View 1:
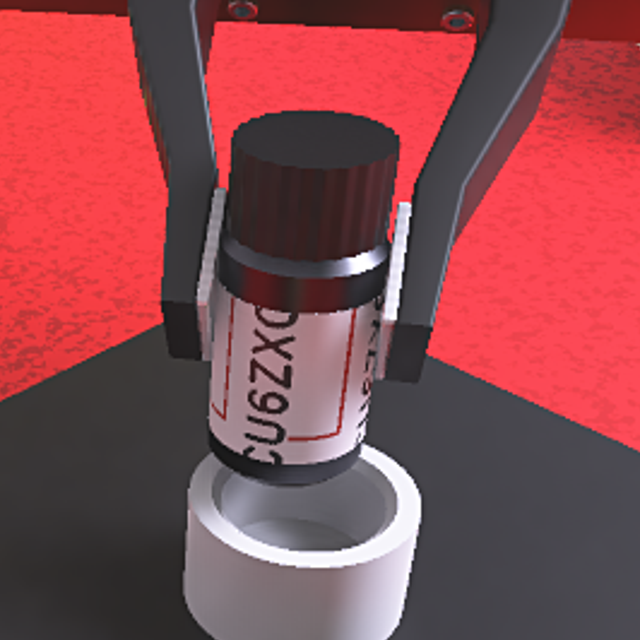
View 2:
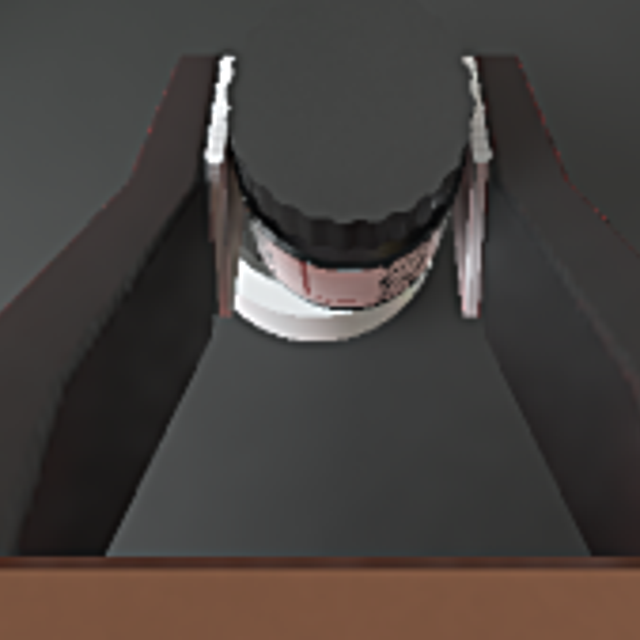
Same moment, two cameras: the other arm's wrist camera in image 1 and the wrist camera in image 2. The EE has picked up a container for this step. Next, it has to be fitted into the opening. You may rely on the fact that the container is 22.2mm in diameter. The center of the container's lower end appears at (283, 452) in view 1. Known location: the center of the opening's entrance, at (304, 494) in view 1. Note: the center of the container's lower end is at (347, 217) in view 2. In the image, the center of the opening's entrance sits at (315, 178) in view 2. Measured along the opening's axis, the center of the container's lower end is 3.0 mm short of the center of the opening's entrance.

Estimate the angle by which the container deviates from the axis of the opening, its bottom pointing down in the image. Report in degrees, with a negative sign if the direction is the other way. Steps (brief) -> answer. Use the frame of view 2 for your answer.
Bottom at (347, 217)
30 mm back along its center line: (348, 151)
If it were straight, that would be at (346, 139)
The difference has a component of 11.6 px down in the image
At about 10.01 px/mm, that's 11.6 / 10.01 = 1.2 mm
Its tail end leans asin(1.2 / 30) = 2° that way, so its bottom points up in the image
So: -2
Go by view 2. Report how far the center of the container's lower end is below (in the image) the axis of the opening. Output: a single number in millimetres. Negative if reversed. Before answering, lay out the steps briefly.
Bottom at (347, 217), opening at (315, 178)
Gap along the axis ≈ 3.0 mm
Pushed straight in, it lands at (347, 223)
Its miss has a component of 44.7 px down in the image
Scale that way ≈ 8.09 px/mm
Offset = 44.7 / 8.09 = 5.5 mm
So: +5.5
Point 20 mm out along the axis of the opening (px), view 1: (318, 376)
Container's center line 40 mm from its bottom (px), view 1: (309, 192)
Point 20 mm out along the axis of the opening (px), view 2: (311, 127)
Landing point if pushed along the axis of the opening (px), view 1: (281, 469)
